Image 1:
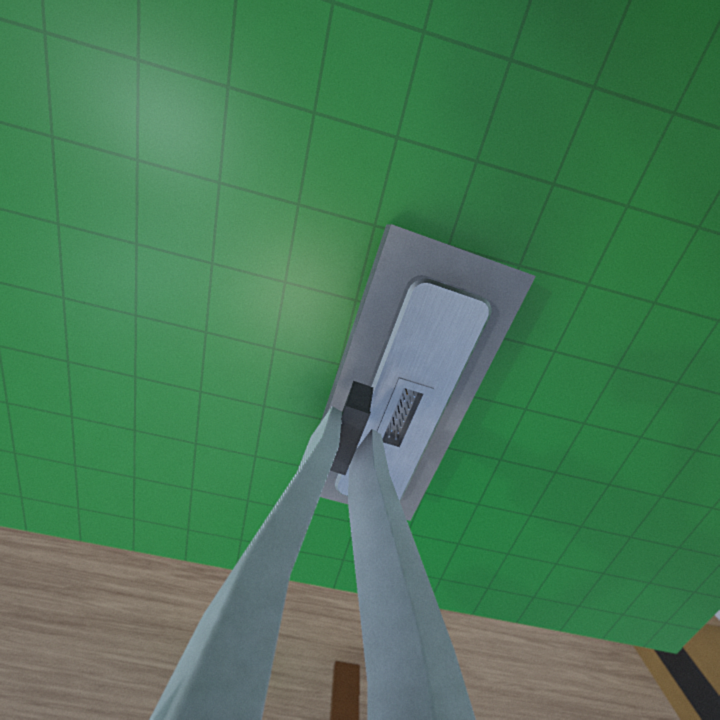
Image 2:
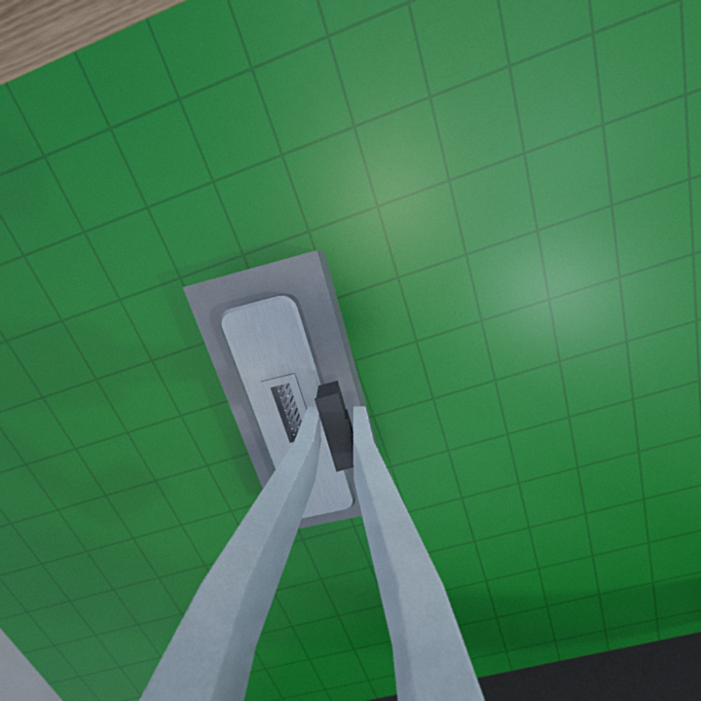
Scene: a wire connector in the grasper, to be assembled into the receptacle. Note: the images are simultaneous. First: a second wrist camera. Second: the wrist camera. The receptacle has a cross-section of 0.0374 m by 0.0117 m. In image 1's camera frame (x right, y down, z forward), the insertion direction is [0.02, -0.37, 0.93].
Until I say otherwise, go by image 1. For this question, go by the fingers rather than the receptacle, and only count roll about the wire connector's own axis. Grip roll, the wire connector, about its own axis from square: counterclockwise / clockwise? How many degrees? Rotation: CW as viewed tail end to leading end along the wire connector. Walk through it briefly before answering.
Across its leading end, its midline runs from [343, 408] to [362, 415]
Square in the fingers, that would run from [344, 406] to [361, 417]
So it's rolled about 15° counterclockwise
=> 15° counterclockwise

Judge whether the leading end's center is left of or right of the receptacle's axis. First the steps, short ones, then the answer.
Leading end at [352, 412], receptacle at [401, 418]
Gap along the axis ≈ 11.2 mm
Pushed straight in, it lands at [353, 401]
Its miss has a component of 46.8 px left
Scale that way ≈ 1.78 px/mm
Offset = 46.8 / 1.78 = 26.3 mm
=> left

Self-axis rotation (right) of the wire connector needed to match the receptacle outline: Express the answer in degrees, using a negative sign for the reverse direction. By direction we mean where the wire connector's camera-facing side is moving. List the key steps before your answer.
Across its leading end, its midline runs from [343, 408] to [362, 415]
Matched to the receptacle, that would run from [343, 408] to [362, 415]
So it's rolled about 0°
=> 0

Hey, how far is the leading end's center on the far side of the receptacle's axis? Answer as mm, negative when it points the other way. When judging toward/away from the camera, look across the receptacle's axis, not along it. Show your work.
Image 1: leading end at [352, 412], receptacle at [401, 418]
Image 2: leading end at [337, 413], receptacle at [289, 413]
Let g be the gap along the axis, d the offset away from image 1's camera, and s the offset to the right in image 1
s ≈ -26.4 mm
In image 1 it looks -7.6 mm out along the axis: 0.53 g + 0.84 d + 0.11 s = -7.6
In image 2 it looks -9.1 mm out along the axis: 0.49 g - 0.43 d + 0.76 s = -9.1
Solving: g = 11.2 mm, d = -12.7 mm
=> -12.7

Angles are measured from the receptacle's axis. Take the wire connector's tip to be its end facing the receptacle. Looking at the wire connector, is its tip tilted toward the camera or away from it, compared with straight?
toward

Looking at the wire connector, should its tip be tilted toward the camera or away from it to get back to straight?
away

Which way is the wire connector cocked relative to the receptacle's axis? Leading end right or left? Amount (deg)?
6° right

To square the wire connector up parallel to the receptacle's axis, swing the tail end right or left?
right
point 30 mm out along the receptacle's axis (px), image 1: [407, 451]
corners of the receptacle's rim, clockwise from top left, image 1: [403, 387], [423, 393], [399, 447], [381, 442]
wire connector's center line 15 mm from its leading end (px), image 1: [348, 429]
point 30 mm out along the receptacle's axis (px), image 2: [278, 441]
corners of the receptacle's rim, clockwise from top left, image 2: [270, 387], [289, 382], [308, 438], [289, 443]
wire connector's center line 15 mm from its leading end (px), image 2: [337, 424]
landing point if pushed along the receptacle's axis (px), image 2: [338, 404]
